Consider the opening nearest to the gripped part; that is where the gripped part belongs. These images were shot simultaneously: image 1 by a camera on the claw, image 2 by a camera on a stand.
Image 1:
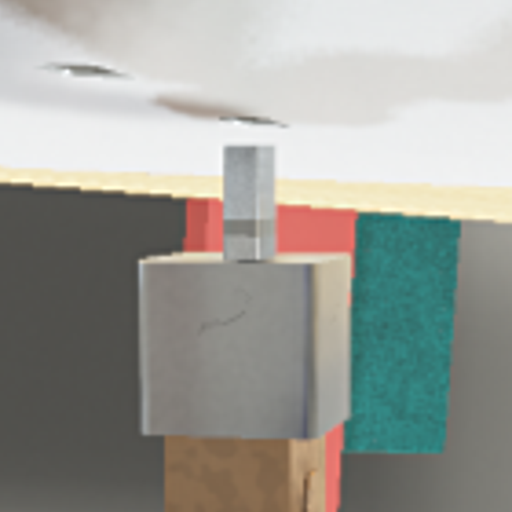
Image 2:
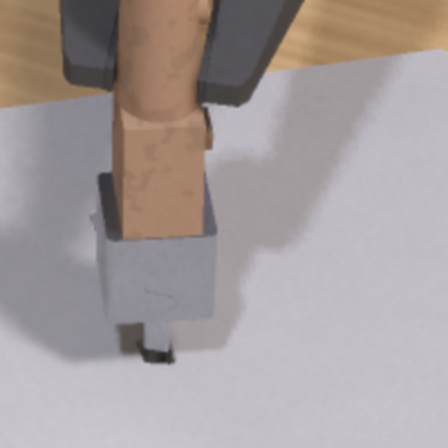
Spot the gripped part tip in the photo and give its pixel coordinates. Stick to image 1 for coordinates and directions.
[248, 144]
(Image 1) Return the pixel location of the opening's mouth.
[252, 122]
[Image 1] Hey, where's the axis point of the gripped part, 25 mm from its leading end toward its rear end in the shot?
[247, 470]
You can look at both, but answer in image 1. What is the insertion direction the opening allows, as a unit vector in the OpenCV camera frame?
[0.06, -0.99, -0.16]
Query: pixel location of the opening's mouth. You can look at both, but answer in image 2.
[155, 349]
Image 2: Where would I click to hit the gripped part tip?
[153, 337]
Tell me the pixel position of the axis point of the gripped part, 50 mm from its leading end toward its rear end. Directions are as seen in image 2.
[160, 10]
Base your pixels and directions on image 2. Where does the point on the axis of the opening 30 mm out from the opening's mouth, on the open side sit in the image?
[148, 151]
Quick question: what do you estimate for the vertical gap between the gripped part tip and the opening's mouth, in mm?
1.7 mm
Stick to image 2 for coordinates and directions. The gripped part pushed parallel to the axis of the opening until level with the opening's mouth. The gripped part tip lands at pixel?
[154, 348]
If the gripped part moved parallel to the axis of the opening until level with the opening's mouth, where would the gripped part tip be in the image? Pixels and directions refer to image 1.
[249, 121]
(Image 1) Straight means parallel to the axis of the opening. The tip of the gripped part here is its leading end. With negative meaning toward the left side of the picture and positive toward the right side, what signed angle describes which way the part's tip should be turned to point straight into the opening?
+3.1°
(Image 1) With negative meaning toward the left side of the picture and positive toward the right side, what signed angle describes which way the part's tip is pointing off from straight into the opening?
-3.1°
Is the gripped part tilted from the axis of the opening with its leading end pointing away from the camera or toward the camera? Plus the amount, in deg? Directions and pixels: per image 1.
toward, 3.4°
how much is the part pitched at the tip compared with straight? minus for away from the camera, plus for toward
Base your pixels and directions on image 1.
+3.4°
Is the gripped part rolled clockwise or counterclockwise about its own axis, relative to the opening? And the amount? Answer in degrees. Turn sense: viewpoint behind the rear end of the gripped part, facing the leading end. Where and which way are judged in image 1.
clockwise, 6.0°
